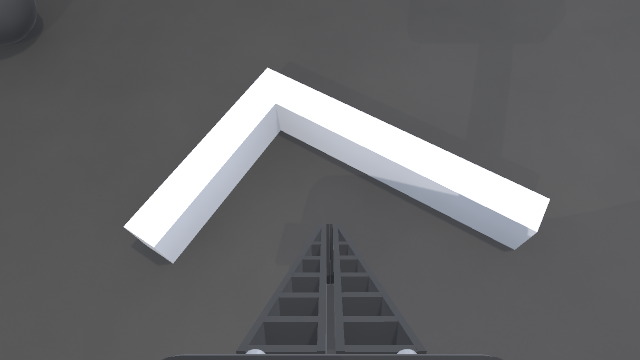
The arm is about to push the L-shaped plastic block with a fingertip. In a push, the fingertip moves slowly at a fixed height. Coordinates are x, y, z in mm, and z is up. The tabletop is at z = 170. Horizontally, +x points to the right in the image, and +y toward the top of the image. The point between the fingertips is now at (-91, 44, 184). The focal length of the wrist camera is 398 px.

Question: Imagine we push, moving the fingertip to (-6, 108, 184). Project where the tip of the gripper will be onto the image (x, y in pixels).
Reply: (498, 105)

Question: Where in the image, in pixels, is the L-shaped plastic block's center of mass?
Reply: (319, 159)

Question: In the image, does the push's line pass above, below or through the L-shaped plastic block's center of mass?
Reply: Below it

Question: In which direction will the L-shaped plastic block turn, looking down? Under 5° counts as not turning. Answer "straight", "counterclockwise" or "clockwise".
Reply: counterclockwise
